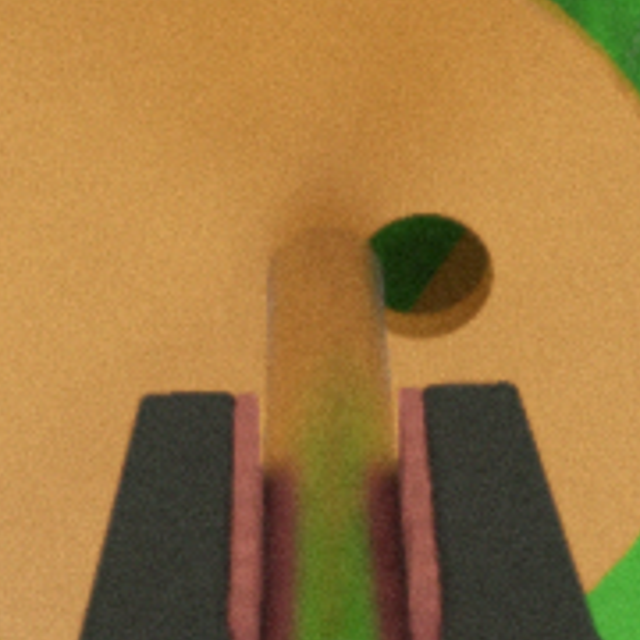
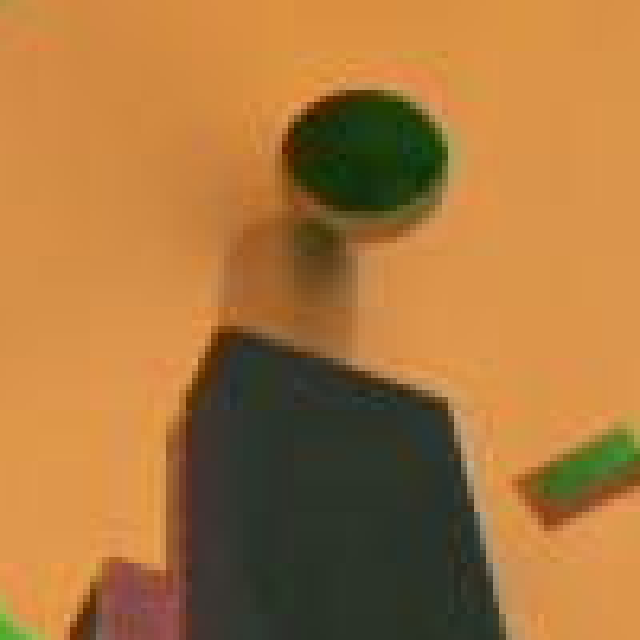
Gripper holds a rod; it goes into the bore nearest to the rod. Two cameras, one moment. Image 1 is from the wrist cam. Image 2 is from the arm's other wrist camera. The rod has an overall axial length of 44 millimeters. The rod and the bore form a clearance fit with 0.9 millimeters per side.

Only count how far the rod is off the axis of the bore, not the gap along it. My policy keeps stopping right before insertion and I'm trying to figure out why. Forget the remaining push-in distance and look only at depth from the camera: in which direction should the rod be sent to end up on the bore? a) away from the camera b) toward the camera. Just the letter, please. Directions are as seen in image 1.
a
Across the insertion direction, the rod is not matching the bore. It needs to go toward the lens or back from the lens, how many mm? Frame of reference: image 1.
Back from the lens, 1.6 mm.
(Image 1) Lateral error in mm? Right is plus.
-6.5 mm
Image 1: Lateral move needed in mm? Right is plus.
6.5 mm
